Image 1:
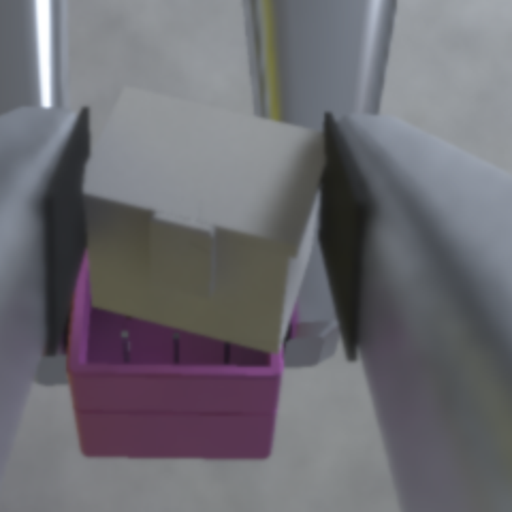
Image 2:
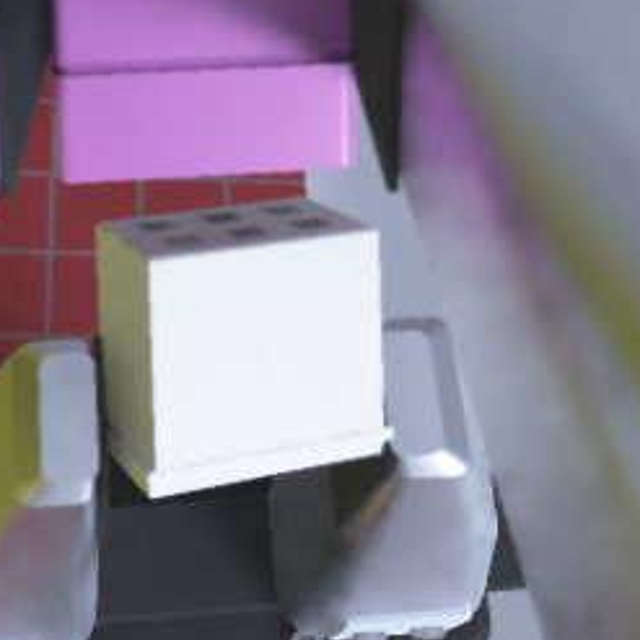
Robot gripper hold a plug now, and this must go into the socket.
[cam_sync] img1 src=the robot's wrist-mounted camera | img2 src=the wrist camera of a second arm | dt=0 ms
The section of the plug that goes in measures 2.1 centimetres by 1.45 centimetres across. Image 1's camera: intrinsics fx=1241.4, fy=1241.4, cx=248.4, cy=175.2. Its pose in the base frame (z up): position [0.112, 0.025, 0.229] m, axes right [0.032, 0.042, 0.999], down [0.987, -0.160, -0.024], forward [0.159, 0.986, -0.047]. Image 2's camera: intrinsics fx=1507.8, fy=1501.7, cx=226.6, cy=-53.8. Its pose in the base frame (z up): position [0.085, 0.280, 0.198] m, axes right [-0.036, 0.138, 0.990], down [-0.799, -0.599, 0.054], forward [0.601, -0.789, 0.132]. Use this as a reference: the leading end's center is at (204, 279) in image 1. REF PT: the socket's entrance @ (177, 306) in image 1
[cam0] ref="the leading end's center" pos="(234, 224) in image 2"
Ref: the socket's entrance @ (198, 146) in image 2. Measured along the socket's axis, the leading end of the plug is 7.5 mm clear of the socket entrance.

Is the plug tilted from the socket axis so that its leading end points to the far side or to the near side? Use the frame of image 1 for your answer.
Near side
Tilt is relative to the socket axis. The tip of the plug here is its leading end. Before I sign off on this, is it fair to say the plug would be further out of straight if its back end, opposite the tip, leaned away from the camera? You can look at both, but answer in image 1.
Yes
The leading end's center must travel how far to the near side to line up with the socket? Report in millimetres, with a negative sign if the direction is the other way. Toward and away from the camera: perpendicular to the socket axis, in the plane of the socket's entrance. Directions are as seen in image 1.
-0.9
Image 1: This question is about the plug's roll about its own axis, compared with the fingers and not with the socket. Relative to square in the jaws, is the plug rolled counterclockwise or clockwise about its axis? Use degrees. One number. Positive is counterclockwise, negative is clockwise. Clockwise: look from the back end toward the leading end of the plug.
-16
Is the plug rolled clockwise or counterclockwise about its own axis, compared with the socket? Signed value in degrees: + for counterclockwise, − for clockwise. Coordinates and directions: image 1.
-16
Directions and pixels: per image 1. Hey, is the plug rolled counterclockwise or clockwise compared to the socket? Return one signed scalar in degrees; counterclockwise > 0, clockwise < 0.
-16
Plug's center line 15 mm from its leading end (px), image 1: (206, 192)
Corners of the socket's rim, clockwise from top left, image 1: (88, 249), (269, 253), (270, 366), (78, 363)
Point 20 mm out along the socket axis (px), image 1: (175, 210)
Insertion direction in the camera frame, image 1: [-0.04, 0.59, 0.81]
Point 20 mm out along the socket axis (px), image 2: (203, 364)
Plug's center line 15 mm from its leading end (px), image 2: (239, 390)
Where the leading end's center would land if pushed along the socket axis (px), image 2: (232, 142)
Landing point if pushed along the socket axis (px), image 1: (203, 313)
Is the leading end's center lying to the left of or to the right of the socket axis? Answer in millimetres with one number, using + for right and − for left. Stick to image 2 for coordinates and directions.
3.0
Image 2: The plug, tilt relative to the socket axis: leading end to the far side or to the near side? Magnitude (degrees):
Far side, 5 degrees
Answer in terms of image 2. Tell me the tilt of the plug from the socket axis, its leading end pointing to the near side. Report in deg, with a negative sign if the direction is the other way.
-5
